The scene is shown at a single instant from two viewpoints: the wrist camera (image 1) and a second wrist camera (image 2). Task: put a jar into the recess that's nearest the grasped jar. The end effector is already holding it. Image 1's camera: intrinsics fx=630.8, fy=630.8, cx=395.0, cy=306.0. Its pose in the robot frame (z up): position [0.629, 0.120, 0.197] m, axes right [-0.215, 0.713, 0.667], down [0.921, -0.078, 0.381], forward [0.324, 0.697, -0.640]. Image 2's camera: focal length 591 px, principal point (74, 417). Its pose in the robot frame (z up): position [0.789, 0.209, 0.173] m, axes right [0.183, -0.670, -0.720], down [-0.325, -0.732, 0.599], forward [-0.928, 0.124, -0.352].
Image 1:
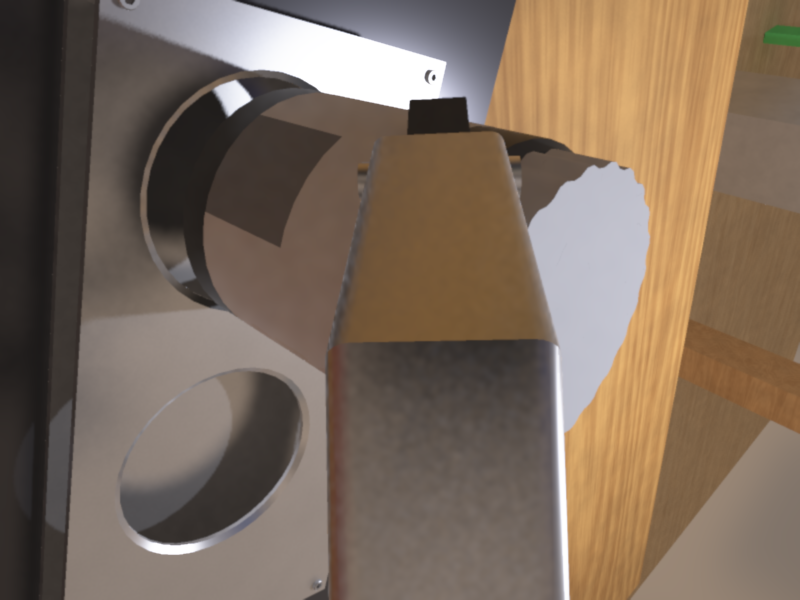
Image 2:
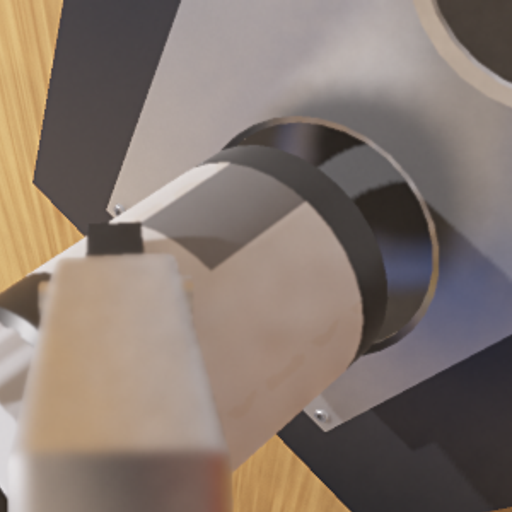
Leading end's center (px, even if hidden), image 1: (288, 209)
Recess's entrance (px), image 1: (262, 199)
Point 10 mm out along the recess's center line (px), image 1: (281, 208)
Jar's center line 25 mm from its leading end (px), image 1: (347, 234)
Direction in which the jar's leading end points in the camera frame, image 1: [-0.70, -0.34, 0.62]
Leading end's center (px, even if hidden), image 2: (274, 265)
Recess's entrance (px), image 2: (302, 250)
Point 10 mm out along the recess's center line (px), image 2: (280, 269)
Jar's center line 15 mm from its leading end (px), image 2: (236, 294)
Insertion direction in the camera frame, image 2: [0.72, -0.60, 0.35]
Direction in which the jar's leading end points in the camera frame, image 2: [0.75, -0.58, 0.31]
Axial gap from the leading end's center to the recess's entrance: 10.6 mm
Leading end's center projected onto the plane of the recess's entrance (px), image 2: (297, 245)
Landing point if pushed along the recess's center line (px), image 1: (267, 199)
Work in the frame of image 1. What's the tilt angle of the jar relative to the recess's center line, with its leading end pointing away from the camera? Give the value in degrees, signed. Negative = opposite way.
-2
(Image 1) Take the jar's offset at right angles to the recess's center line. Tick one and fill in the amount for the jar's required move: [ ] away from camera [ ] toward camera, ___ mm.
Toward camera, 1.7 mm
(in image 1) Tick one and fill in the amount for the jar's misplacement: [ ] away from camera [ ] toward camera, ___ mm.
Away from camera, 1.7 mm
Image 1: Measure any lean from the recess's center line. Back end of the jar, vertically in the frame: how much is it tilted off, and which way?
3°, up
